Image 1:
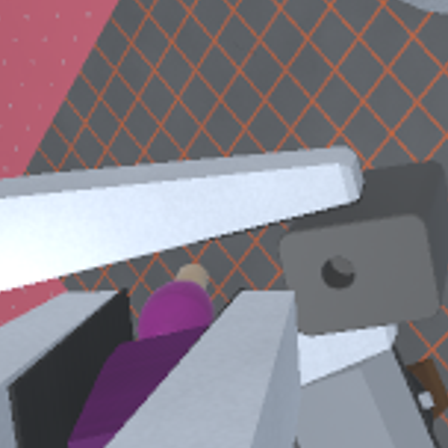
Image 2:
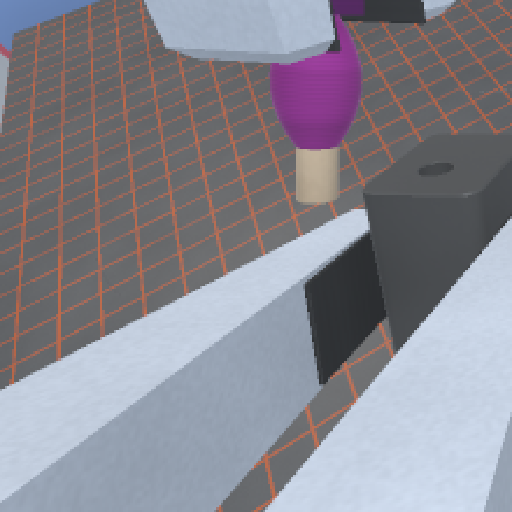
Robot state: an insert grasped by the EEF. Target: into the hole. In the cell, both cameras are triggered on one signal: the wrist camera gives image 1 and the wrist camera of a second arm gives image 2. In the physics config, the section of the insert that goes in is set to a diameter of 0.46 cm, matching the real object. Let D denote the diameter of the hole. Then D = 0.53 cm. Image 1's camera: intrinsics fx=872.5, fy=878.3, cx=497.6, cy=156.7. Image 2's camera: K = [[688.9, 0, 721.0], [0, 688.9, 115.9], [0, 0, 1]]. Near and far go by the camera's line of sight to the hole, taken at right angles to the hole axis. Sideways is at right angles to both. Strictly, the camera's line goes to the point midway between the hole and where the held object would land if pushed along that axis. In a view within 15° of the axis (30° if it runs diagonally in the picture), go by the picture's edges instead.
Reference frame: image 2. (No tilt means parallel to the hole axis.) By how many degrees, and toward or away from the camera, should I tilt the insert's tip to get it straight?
6 degrees, away from the camera.

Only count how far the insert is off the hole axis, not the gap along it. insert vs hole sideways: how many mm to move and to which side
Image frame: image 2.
15 mm, right

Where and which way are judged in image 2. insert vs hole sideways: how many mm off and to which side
15 mm, left

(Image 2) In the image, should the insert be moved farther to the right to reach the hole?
Yes

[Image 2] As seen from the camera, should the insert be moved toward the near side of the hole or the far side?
far

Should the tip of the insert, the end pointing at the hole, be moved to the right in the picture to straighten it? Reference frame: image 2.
Yes

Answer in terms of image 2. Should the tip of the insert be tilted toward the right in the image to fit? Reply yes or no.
yes
